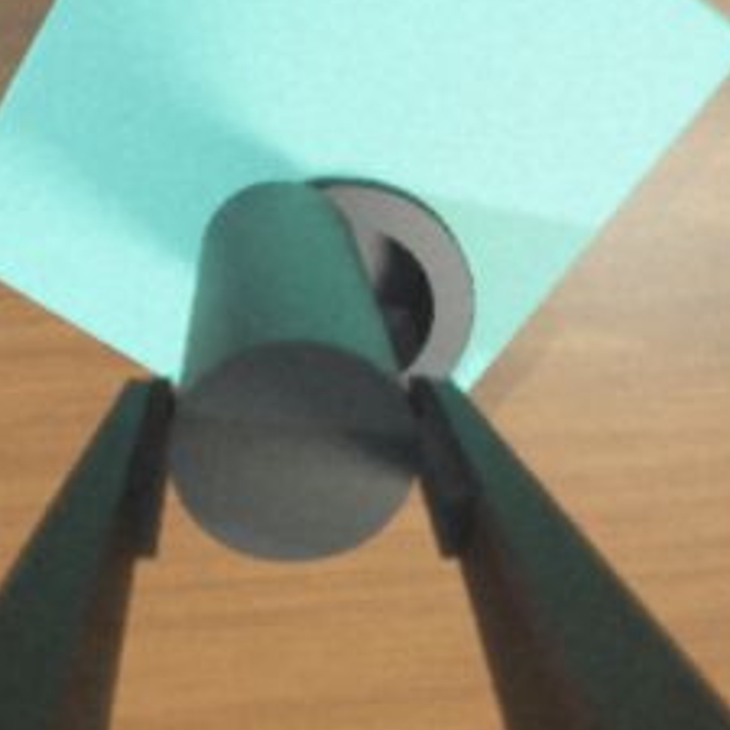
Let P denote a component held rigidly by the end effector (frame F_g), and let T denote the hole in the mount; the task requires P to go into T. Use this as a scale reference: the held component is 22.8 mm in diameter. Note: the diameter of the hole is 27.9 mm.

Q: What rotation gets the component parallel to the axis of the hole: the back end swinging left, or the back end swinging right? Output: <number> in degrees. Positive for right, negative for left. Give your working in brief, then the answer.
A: Tip at (278, 258)
50 mm back along its center line: (289, 405)
If it were straight, that would be at (278, 410)
The difference has a component of 11.9 px right
At about 10.02 px/mm, that's 11.9 / 10.02 = 1.2 mm
Its back end leans asin(1.2 / 50) = 1° that way, so its tip points left
So: -1

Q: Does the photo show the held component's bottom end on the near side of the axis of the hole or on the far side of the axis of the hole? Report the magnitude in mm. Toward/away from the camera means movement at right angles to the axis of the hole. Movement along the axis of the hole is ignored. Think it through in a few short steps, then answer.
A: Tip at (278, 258), hole at (343, 314)
Gap along the axis ≈ 6.0 mm
Pushed straight in, it lands at (278, 246)
Its miss has a component of 73.7 px to the near side
Scale that way ≈ 6.29 px/mm
Offset = 73.7 / 6.29 = 11.7 mm
So: 11.7 mm to the near side
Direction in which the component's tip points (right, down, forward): [0.00, -0.41, 0.91]
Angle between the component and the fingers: 0°
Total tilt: 1°
